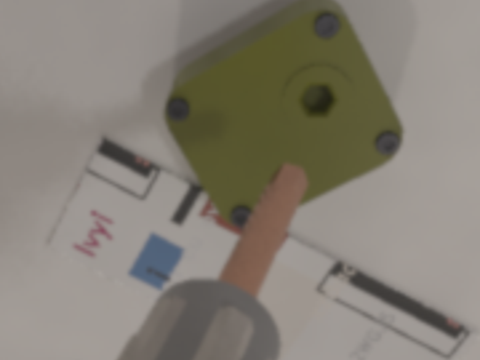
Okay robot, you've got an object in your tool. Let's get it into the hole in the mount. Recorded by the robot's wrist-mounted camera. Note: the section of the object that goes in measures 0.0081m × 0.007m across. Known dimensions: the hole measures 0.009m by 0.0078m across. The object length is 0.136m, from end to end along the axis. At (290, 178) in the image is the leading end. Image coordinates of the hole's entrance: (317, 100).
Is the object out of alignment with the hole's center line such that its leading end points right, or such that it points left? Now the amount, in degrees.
Right, 15°
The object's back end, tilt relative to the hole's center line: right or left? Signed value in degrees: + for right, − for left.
-15
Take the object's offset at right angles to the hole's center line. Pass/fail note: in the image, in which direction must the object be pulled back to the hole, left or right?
Right
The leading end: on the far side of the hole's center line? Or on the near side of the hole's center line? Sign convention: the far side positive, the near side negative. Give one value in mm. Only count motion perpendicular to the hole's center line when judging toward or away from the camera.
2.7
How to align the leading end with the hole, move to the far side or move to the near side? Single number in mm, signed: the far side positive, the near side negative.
-2.7
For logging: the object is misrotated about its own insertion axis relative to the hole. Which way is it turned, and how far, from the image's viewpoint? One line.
clockwise 9 degrees
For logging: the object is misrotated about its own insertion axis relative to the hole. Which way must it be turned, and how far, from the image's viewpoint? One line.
counterclockwise 9 degrees
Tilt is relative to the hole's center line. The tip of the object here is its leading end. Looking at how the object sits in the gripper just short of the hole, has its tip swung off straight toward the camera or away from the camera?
Its tip has swung 6° toward the camera.
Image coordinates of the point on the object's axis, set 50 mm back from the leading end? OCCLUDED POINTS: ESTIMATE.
(229, 303)
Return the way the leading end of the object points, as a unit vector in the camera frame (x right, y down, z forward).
[0.38, -0.53, 0.75]
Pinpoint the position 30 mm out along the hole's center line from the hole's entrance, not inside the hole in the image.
(325, 132)
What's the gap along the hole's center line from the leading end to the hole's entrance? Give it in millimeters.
Unclear at this size: roughly 37 to 64 mm. A closer look would settle it.
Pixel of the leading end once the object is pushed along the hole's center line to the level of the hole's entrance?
(285, 116)
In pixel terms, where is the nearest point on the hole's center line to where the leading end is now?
(331, 159)
